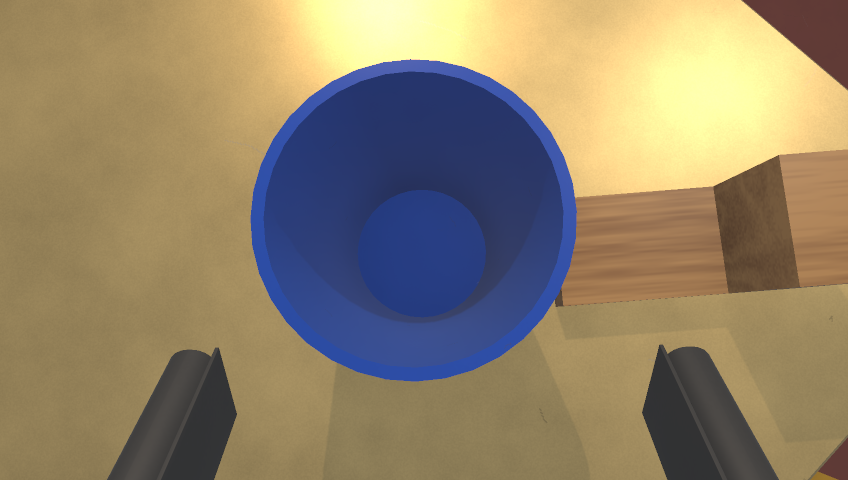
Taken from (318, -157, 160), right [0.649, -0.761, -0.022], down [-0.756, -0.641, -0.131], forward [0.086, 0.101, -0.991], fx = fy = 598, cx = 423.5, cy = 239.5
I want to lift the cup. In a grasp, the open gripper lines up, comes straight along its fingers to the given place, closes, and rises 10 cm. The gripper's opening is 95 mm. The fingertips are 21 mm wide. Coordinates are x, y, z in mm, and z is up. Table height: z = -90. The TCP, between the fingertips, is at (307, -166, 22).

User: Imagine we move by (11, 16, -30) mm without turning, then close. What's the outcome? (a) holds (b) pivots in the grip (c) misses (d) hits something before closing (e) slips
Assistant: a

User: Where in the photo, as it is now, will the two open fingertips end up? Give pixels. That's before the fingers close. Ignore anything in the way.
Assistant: (251, 303) and (591, 300)

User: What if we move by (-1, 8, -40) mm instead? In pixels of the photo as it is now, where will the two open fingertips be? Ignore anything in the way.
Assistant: (253, 350) and (577, 348)

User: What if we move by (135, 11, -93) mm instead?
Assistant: (515, 78) and (754, 74)

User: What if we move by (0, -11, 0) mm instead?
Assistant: (263, 413) and (688, 411)

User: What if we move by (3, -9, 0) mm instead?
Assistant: (266, 396) and (690, 394)

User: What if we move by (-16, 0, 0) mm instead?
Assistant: (180, 436) and (605, 435)

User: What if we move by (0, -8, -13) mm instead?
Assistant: (271, 398) and (658, 396)

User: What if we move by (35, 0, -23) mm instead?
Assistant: (344, 271) and (698, 268)
